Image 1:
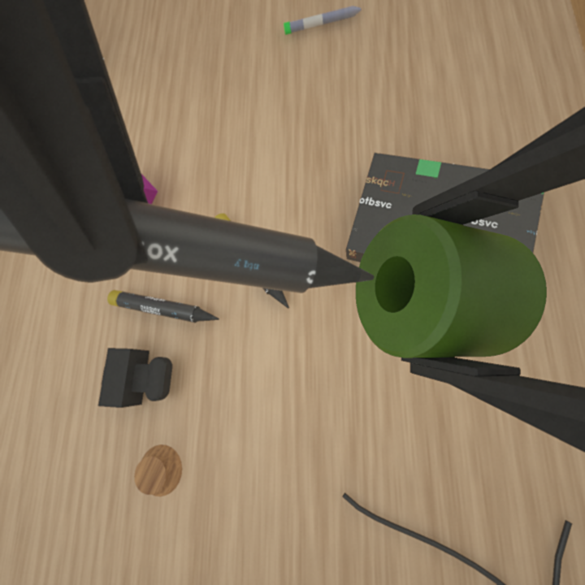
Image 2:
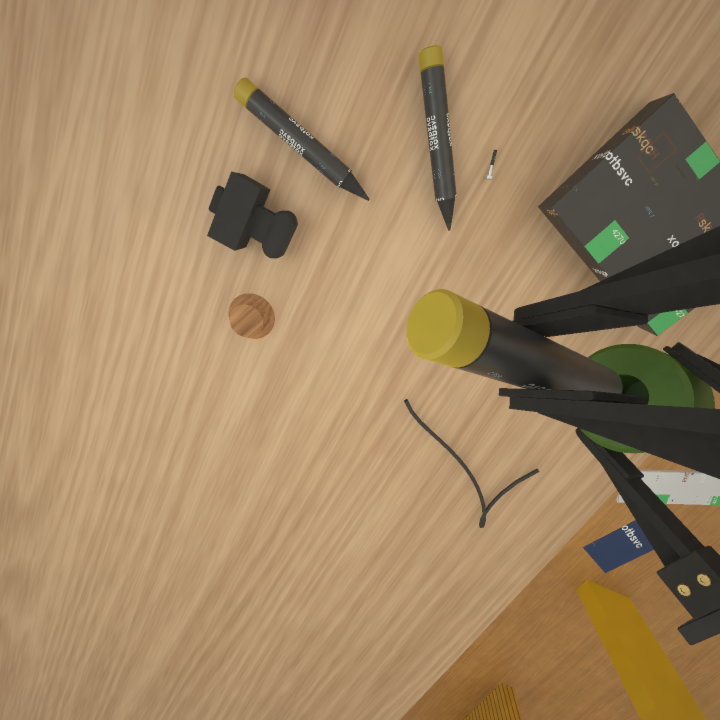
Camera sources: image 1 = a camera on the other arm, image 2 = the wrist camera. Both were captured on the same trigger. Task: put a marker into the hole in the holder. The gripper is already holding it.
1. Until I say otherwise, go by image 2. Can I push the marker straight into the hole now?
No. Swing the marker's tail end 4.7° toward the bottom of the picture, pivoting on its leading end. Shift the marker 0.0019 m away from the viewer. Then push it straight in.
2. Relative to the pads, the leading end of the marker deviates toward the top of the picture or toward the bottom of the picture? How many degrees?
down, 4.7°
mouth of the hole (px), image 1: [393, 284]
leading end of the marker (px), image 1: [372, 277]
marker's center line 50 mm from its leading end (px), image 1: [207, 248]
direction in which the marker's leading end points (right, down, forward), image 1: [0.92, 0.13, 0.36]
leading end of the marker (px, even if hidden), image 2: [619, 395]
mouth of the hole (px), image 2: [622, 396]
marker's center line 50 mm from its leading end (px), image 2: [565, 374]
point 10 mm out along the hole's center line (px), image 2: [614, 394]
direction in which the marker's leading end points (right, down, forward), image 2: [0.76, 0.19, 0.62]
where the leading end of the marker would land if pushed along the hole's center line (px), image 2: [627, 396]
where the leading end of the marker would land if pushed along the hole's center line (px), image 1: [396, 280]
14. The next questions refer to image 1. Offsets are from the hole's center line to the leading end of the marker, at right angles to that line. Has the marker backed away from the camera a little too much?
No
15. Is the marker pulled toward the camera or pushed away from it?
pulled
